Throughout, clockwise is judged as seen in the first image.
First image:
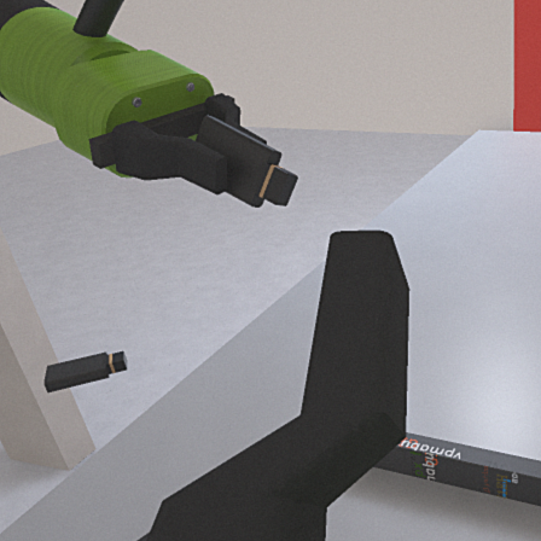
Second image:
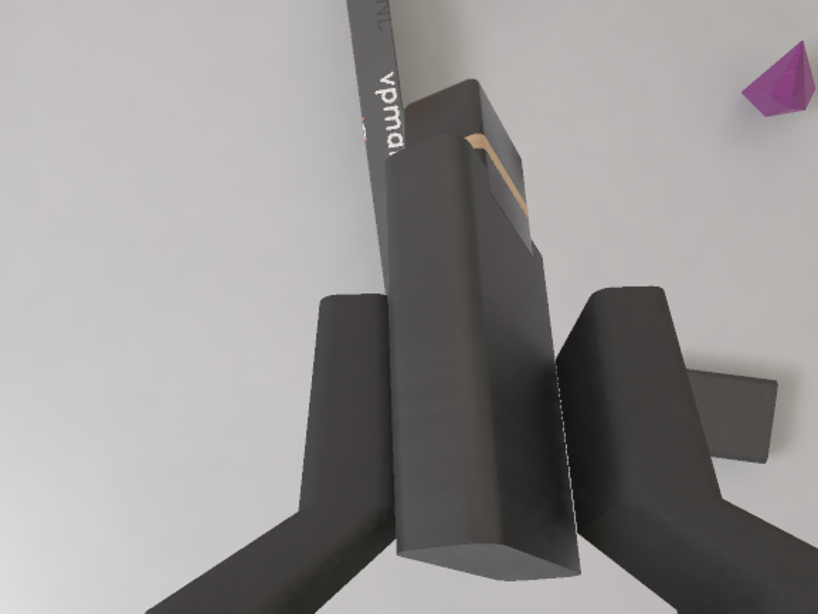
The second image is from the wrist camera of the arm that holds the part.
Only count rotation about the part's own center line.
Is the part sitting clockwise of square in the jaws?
Yes
